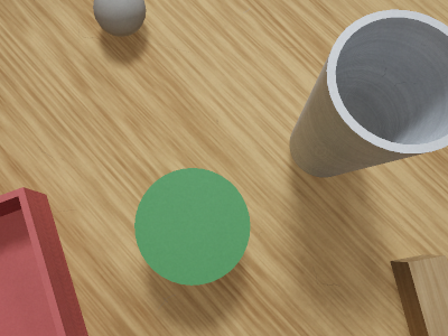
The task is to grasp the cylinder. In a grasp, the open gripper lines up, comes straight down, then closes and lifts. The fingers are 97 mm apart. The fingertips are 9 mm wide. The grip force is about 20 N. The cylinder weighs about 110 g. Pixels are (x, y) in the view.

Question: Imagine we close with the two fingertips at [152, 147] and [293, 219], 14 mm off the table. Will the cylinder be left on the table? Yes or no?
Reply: Yes
